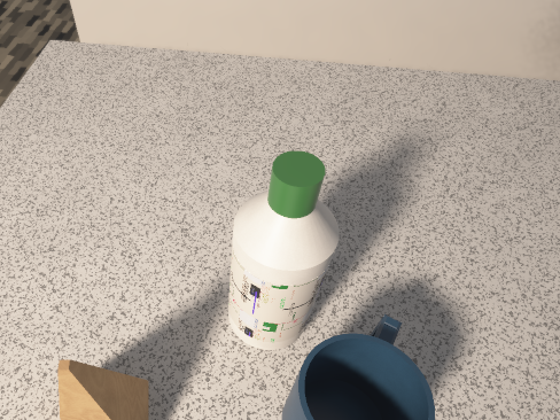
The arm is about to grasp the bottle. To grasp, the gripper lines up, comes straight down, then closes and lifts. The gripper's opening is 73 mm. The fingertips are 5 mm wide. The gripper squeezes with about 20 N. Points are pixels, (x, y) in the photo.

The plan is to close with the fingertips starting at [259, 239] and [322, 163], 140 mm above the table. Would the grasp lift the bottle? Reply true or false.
true
